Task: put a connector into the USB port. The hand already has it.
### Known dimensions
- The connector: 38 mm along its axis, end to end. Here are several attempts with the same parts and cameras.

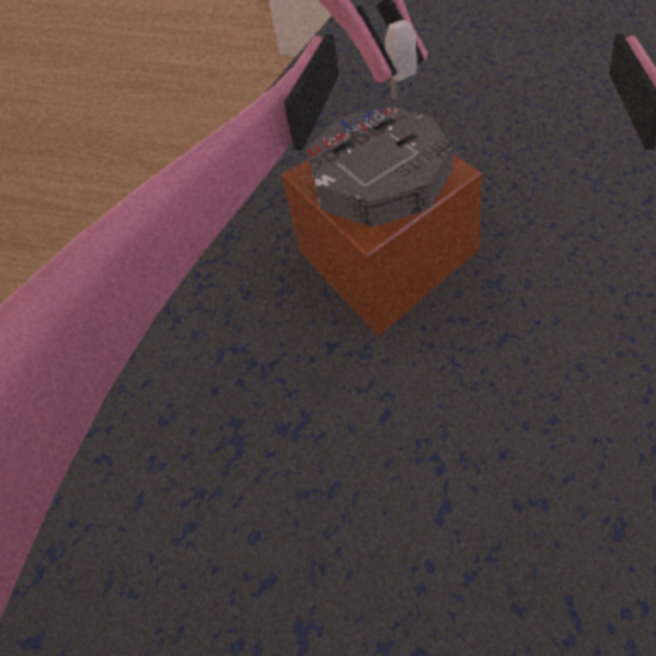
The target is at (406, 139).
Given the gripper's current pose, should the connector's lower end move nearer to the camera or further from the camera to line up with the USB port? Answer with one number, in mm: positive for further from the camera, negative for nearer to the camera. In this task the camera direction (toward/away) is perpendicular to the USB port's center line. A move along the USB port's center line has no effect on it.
0
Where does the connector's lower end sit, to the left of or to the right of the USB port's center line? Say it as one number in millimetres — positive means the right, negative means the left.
0
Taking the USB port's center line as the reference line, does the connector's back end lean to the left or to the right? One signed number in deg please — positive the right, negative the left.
0
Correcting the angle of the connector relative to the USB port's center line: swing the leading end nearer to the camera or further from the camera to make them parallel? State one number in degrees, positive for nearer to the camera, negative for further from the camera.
0
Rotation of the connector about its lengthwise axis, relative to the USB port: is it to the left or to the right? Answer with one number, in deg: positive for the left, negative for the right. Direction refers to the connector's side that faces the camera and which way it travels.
0
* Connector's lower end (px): (403, 94)

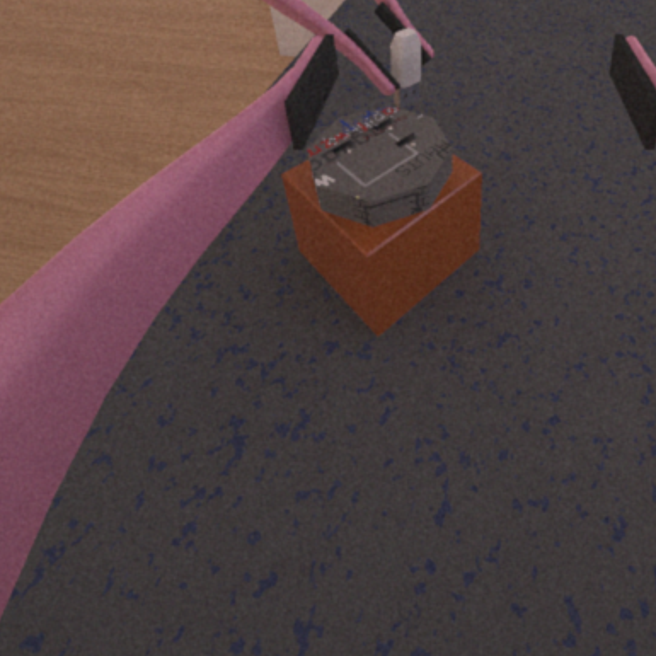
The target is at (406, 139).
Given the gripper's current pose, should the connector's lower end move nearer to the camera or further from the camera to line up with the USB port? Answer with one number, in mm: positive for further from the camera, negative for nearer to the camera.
1
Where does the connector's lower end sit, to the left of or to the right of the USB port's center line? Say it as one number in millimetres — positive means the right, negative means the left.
1
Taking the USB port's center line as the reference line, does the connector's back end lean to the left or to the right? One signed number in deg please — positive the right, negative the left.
2
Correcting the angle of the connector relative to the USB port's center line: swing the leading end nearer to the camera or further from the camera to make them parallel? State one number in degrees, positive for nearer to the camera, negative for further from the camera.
0
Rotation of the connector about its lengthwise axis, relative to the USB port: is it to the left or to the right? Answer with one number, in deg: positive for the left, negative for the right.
0
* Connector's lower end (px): (406, 101)

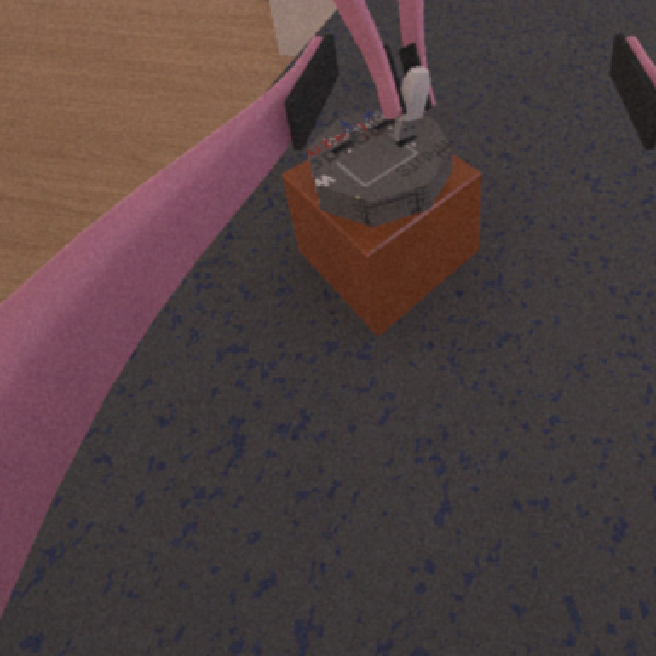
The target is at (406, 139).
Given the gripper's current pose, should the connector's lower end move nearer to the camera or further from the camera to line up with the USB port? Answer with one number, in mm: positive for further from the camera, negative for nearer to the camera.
-1
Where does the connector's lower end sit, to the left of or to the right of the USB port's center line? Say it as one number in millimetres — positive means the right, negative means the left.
-1
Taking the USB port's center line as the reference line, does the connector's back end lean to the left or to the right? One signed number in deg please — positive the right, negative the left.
15
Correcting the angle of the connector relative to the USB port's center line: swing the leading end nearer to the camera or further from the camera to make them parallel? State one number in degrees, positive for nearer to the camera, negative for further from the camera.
-7
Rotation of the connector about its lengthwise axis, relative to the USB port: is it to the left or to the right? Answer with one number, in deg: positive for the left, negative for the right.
0
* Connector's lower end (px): (404, 135)

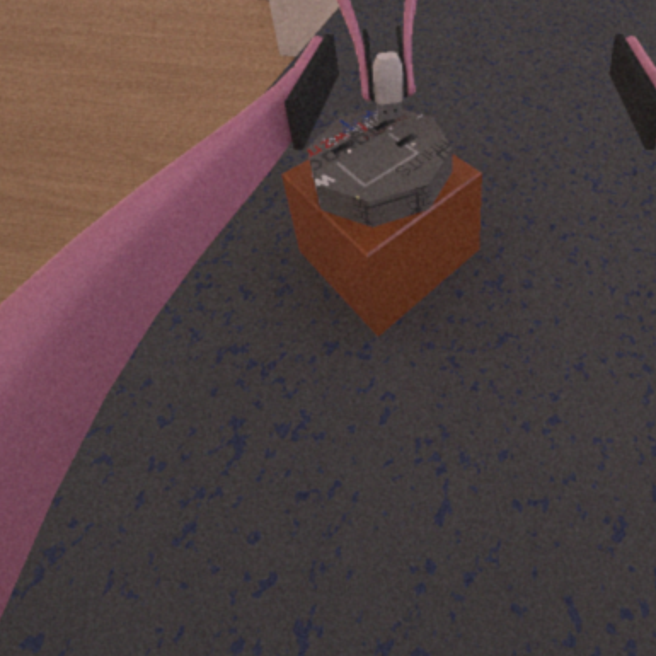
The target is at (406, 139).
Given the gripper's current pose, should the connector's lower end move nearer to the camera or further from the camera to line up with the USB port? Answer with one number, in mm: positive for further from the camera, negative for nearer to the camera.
-11
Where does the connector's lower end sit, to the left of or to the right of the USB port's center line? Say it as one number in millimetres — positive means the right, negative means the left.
-8
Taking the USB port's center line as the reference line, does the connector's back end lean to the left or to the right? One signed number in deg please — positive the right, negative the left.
2
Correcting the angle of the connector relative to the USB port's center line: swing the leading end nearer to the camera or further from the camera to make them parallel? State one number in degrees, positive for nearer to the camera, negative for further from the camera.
1
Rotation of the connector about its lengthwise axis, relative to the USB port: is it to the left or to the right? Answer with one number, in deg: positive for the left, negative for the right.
29
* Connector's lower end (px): (389, 117)

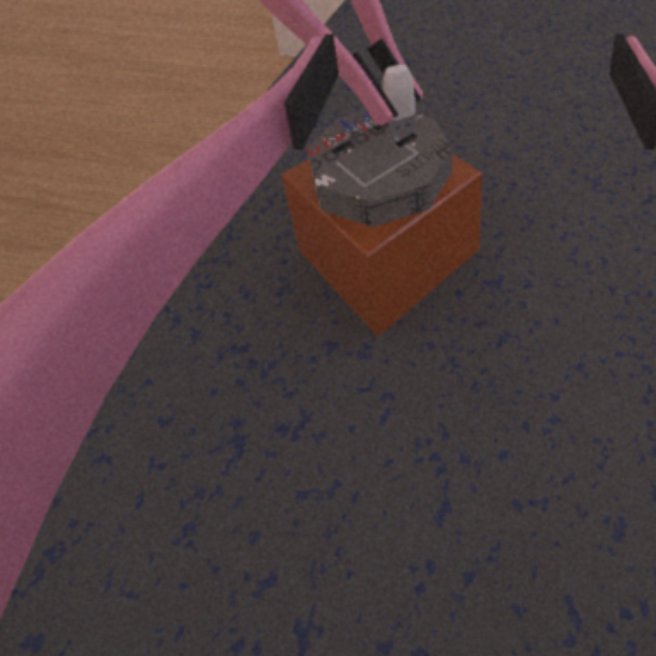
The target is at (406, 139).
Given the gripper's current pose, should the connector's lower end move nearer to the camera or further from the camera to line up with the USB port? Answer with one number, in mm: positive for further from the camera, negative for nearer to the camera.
3
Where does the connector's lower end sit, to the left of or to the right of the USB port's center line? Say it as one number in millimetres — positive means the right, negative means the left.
-2
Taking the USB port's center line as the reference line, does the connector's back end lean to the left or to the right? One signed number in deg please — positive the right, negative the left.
0
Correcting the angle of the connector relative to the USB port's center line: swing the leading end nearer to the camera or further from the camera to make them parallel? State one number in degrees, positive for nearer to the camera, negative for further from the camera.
1
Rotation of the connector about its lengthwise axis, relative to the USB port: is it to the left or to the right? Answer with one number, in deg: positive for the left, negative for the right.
20
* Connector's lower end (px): (402, 132)

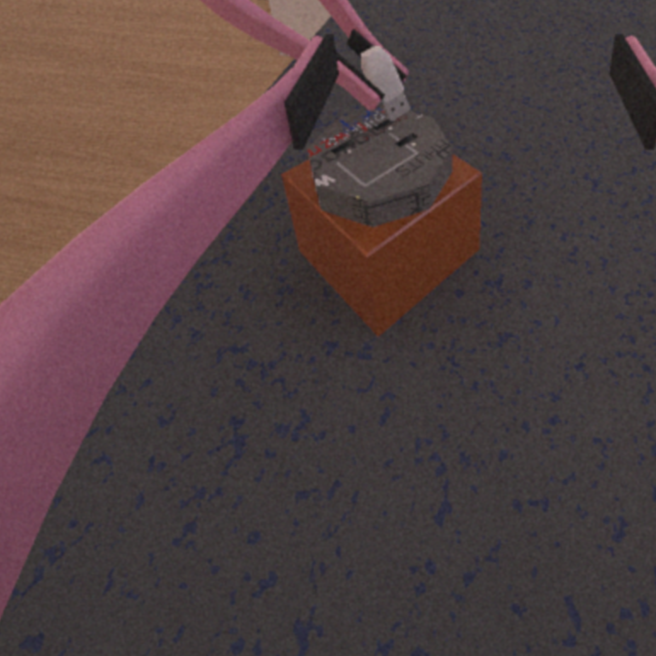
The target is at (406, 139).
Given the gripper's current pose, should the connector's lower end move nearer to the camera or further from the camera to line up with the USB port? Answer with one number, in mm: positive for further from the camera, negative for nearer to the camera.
-4
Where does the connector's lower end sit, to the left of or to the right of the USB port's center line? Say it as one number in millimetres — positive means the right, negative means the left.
-3
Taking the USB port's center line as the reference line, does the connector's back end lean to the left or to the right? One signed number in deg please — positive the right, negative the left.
-17
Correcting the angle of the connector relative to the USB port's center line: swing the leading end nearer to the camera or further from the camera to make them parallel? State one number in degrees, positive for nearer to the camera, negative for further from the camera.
-4
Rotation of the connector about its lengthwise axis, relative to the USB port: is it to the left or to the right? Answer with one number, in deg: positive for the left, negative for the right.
11
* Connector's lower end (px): (399, 114)

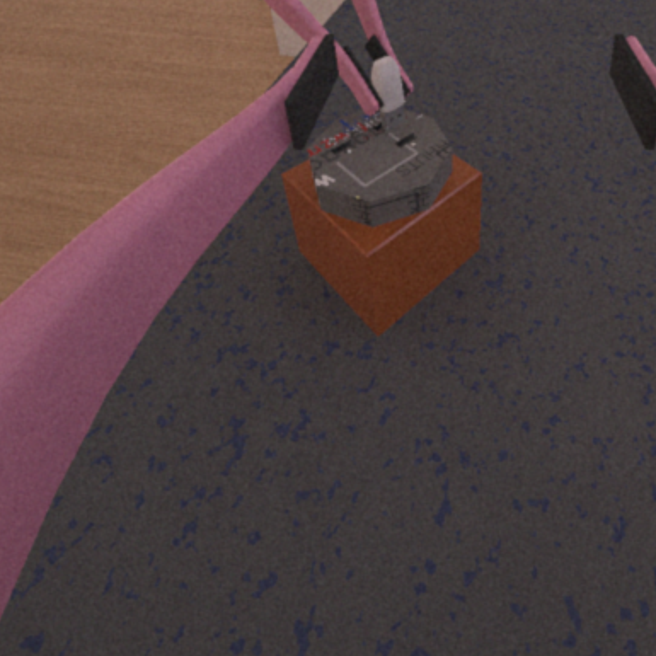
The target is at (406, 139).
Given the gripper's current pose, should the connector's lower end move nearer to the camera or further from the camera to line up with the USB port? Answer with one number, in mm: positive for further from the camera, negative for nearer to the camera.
-7
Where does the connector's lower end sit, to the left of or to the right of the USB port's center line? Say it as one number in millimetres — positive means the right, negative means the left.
-6
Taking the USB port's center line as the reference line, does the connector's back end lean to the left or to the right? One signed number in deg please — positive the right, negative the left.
-4
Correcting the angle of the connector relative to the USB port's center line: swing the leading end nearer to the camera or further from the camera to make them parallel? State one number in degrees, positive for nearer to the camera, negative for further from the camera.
-4
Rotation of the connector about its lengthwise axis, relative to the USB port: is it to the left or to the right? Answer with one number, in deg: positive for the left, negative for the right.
0
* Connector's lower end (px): (394, 125)

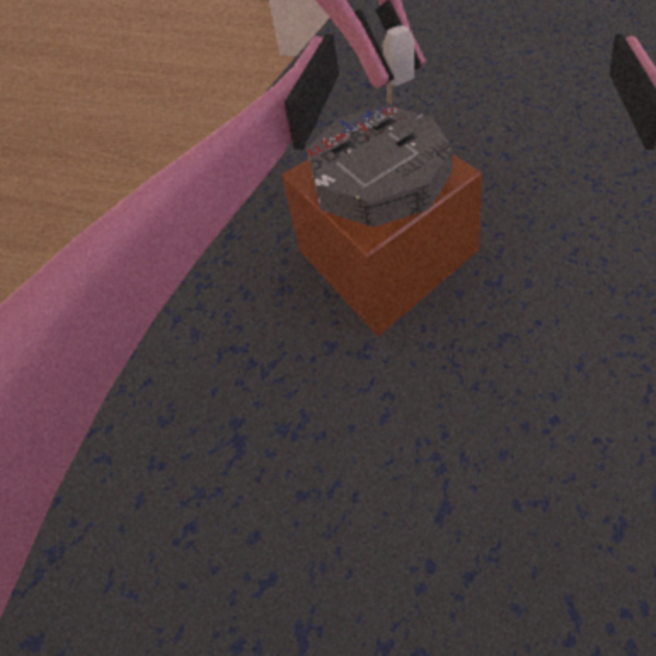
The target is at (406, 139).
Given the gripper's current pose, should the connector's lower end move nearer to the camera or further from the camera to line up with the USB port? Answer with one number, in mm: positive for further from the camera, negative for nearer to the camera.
1
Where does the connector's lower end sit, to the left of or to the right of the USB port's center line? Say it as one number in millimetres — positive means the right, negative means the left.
-2
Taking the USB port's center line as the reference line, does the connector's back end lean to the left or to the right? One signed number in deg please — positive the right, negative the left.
2
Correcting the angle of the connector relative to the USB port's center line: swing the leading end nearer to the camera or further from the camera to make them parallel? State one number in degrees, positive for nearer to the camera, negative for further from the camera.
1
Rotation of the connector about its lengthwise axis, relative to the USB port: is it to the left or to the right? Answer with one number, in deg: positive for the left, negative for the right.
3
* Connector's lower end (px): (399, 99)
